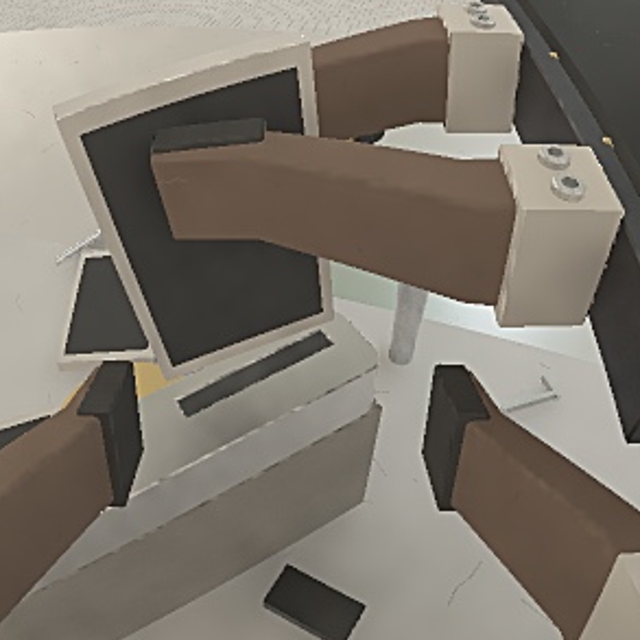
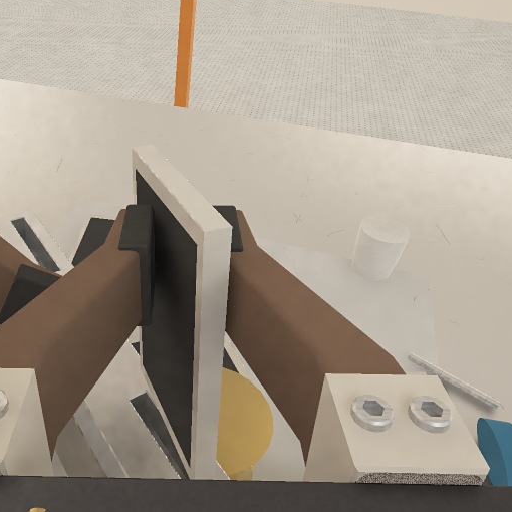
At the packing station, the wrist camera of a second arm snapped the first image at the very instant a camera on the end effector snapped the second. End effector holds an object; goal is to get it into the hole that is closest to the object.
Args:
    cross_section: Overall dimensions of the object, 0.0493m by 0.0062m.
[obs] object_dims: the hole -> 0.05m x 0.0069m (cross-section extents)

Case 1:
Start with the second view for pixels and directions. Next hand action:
Swing the object's top 4 degrees right and 5 degrees towards the camera, pivoting on its bottom. Turn it 12 degrees counterclockwise, as seen from its top. Move the object 1 mm right and 2 mm towards the camera. Then slide it straight in.
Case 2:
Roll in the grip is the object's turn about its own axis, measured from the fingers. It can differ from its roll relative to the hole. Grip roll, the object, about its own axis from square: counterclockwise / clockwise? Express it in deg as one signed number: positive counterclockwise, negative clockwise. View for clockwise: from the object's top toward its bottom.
22
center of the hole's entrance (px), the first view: (257, 370)
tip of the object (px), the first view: (247, 342)
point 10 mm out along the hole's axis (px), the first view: (255, 347)
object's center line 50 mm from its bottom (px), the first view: (212, 202)
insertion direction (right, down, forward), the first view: [0.03, 0.59, 0.81]
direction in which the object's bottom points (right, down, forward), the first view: [0.12, 0.54, 0.83]
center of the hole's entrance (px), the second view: (174, 449)
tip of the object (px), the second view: (173, 419)
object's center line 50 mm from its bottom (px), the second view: (173, 293)
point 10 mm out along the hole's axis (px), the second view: (176, 432)
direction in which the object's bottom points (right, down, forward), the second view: [0.00, 0.86, 0.51]
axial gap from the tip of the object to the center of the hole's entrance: 14 mm
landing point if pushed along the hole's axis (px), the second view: (170, 443)
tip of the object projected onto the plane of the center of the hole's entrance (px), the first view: (250, 373)
